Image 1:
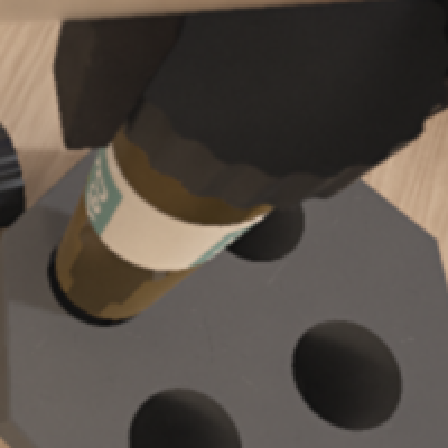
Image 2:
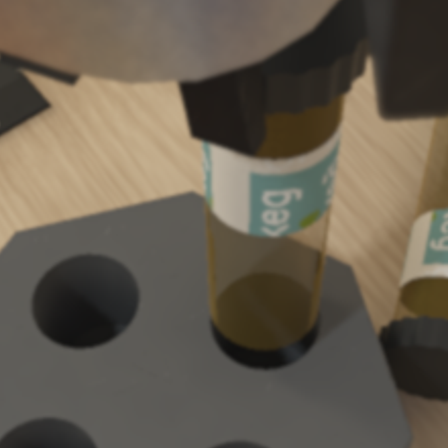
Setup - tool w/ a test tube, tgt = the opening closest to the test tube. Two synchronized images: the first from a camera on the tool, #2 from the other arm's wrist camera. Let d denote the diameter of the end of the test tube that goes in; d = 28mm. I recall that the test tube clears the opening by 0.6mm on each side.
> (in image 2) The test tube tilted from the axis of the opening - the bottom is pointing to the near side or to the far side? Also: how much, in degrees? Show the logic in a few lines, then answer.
Bottom at [263, 304]
50 mm back along its center line: [269, 175]
If it were straight, that would be at [259, 191]
The difference has a component of 16.2 px to the far side
At about 3.86 px/mm, that's 16.2 / 3.86 = 4.2 mm
Its upper end leans asin(4.2 / 50) = 5° that way, so its bottom points to the near side
=> near side, 5 degrees
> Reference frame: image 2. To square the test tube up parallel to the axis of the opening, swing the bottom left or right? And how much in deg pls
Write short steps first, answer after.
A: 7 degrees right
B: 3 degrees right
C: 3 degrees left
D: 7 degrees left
Bottom at [263, 304]
50 mm back along its center line: [269, 175]
If it were straight, that would be at [259, 191]
The difference has a component of 10.4 px right
At about 4.72 px/mm, that's 10.4 / 4.72 = 2.2 mm
Its upper end leans asin(2.2 / 50) = 3° that way, so its bottom points left
=> B
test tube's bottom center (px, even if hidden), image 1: [109, 266]
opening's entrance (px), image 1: [100, 274]
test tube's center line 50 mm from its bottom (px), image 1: [166, 191]
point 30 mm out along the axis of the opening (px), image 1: [138, 238]
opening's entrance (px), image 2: [265, 319]
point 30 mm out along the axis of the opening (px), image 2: [263, 260]
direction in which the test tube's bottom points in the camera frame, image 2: [-0.01, 0.55, 0.83]
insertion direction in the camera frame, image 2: [0.04, 0.48, 0.88]
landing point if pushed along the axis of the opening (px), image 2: [264, 319]
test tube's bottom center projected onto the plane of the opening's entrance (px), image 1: [100, 275]
